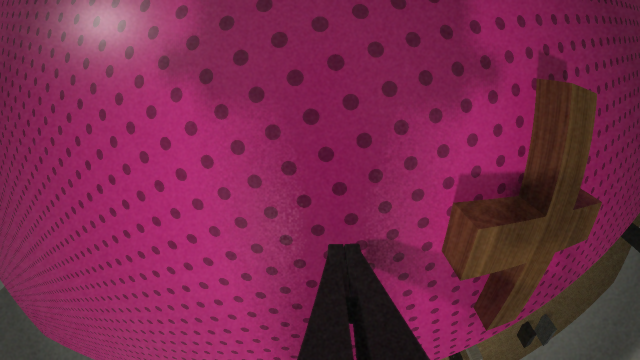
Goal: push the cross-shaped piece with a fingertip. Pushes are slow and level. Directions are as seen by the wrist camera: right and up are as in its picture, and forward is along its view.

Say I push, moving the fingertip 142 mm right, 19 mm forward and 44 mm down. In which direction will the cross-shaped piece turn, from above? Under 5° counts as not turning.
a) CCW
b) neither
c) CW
a

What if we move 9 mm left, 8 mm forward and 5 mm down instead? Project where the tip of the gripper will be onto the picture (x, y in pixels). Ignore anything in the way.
(321, 262)

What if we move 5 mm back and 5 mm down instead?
(343, 274)
